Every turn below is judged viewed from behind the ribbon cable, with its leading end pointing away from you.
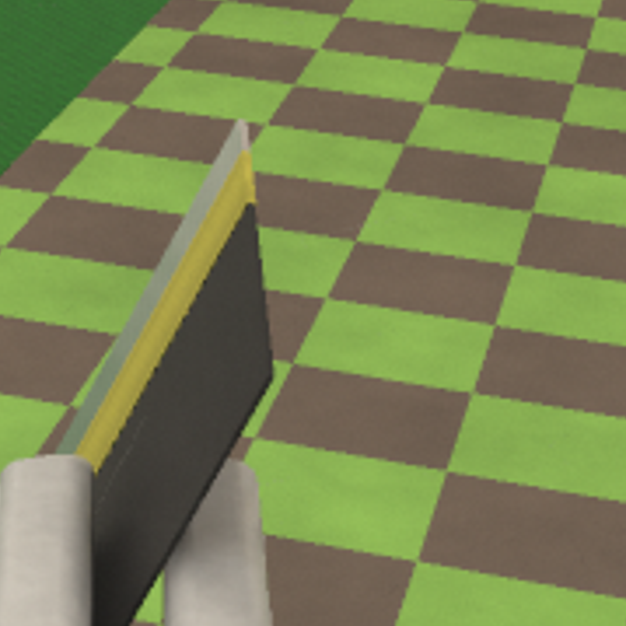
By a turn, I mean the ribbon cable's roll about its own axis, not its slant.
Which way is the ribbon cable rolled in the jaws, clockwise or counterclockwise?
clockwise
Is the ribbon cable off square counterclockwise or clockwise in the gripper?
clockwise
